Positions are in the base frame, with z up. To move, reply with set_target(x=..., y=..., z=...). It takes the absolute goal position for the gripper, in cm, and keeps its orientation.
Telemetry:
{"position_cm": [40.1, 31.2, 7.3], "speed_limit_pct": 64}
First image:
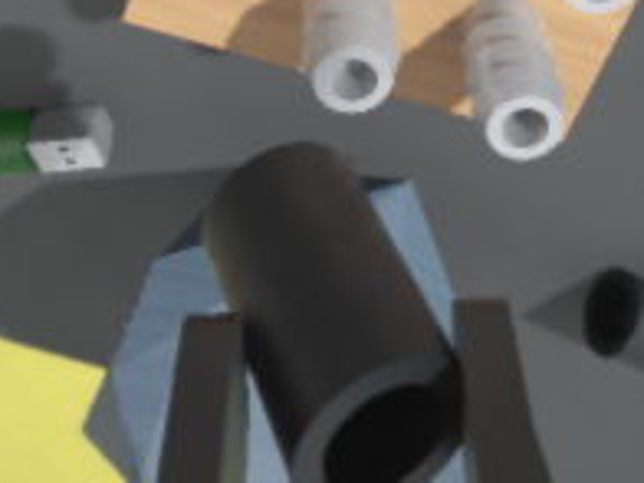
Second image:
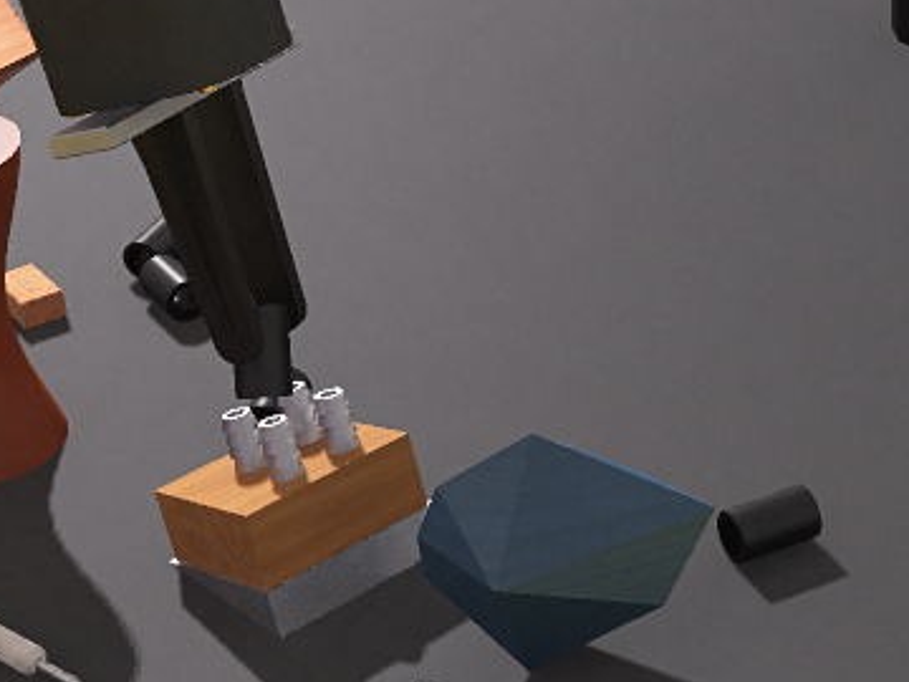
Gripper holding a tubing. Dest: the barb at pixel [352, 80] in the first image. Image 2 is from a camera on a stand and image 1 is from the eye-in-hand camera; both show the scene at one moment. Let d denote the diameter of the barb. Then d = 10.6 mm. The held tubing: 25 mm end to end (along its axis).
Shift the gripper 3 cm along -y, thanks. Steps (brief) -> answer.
Now at [40.1, 31.2, 7.3]
Move by [0.0, -3.0, 0.0]
x: 40.1 + 0.0 = 40.1
y: 31.2 - 3.0 = 28.2
z: 7.3 + 0.0 = 7.3
Final answer: set_target(x=40.1, y=28.2, z=7.3)
